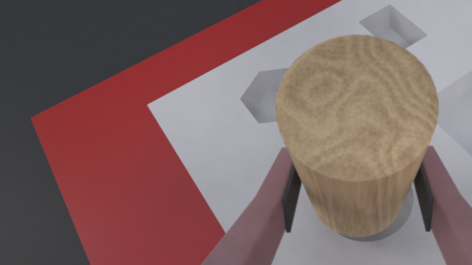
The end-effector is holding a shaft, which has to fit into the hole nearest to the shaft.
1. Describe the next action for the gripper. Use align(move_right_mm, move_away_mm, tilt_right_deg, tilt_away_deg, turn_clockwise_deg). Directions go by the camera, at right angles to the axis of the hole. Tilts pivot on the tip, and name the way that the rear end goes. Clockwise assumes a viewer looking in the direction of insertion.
align(2.7, 0.6, -2, 11, 0)
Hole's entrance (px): (366, 197)
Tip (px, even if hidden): (357, 191)
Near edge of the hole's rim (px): (370, 241)
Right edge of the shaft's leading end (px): (398, 188)
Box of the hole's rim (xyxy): [319, 157, 413, 241]
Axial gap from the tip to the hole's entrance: 5.8 mm
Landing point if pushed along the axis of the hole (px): (358, 199)
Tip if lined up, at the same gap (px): (365, 189)
